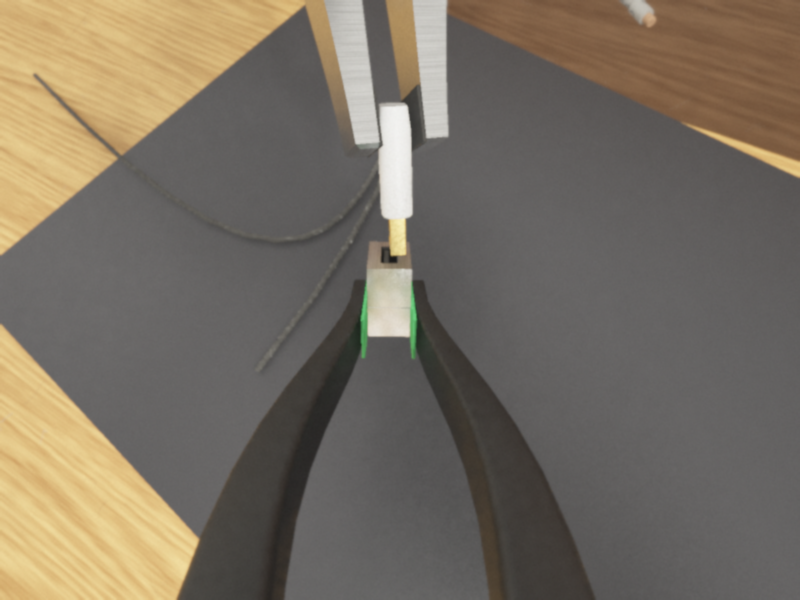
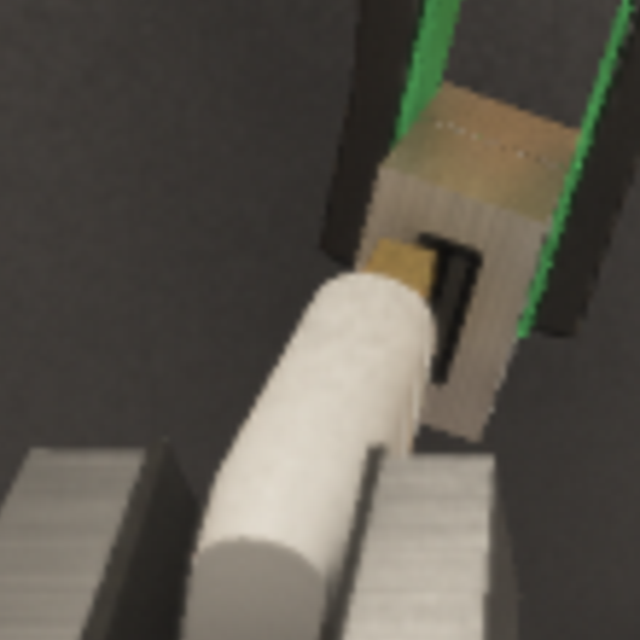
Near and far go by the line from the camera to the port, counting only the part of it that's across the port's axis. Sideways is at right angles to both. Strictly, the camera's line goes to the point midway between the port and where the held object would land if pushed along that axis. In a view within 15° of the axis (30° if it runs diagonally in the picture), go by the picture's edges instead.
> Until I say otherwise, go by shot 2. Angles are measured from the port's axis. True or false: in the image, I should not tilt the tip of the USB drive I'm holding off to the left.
True
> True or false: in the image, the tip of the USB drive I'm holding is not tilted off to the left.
False
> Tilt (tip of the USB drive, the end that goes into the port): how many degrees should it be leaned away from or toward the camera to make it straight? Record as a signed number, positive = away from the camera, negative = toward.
2°
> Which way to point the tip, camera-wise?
Away from the camera.
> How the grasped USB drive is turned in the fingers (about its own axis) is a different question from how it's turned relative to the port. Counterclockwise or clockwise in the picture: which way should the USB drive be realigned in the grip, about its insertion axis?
counterclockwise
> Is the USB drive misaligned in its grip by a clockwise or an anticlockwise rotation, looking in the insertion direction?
Clockwise
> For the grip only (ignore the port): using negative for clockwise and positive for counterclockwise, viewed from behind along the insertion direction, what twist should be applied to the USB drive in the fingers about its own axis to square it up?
16°
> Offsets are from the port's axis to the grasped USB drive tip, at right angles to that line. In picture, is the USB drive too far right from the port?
No
